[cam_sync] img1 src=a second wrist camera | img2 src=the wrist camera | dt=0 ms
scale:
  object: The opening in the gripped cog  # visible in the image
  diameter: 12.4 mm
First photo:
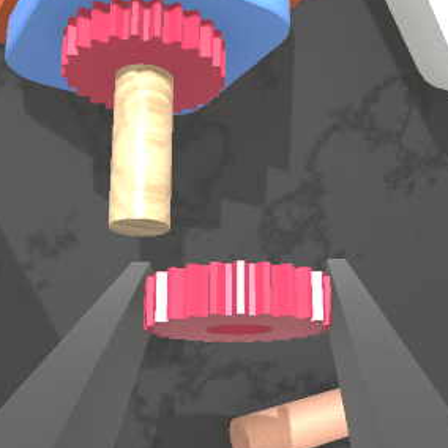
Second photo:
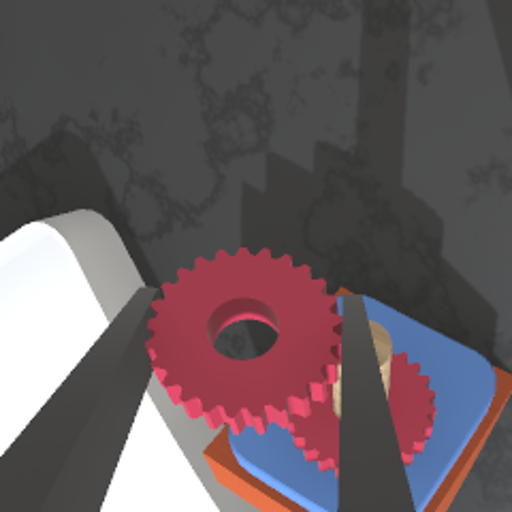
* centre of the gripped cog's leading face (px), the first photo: [239, 283]
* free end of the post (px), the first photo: [139, 227]
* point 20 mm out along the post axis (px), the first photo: [135, 328]
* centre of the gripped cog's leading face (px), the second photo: [248, 348]
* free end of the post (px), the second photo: [360, 345]
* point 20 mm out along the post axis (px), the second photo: [361, 298]
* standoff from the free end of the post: 13 mm
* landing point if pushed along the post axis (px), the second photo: [255, 377]
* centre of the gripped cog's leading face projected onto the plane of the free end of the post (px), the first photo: [238, 214]

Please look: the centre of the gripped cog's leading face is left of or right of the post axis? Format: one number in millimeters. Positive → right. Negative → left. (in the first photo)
19

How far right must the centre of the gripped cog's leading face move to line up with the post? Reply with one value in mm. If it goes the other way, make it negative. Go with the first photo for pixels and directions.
-19

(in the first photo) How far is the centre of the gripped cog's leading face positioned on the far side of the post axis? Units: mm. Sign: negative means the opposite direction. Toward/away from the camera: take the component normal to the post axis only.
-10

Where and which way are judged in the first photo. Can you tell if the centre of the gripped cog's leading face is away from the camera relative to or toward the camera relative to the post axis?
toward

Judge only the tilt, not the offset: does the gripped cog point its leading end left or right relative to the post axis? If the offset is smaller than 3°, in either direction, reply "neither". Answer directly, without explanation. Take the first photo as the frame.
neither

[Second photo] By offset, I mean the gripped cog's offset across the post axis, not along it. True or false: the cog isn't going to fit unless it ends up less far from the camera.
False

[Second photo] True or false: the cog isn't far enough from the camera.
True
